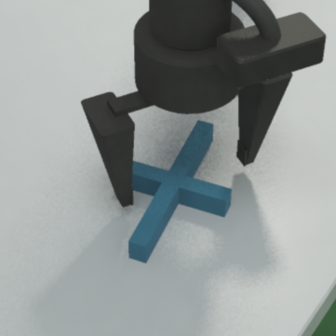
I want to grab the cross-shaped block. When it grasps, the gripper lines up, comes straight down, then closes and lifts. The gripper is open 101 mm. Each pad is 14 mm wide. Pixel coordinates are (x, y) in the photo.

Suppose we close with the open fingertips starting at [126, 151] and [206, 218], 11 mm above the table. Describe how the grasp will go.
It's held firmly, and lifts cleanly.
